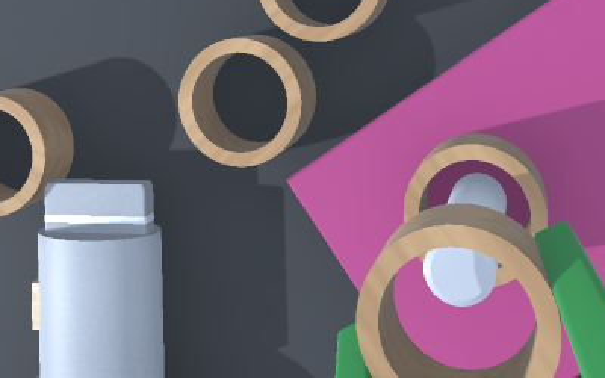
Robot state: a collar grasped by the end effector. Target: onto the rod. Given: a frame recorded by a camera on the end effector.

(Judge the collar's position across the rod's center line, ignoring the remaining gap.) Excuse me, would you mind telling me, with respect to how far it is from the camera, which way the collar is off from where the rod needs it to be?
Too far from the camera
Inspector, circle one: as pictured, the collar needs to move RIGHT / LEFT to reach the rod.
Left
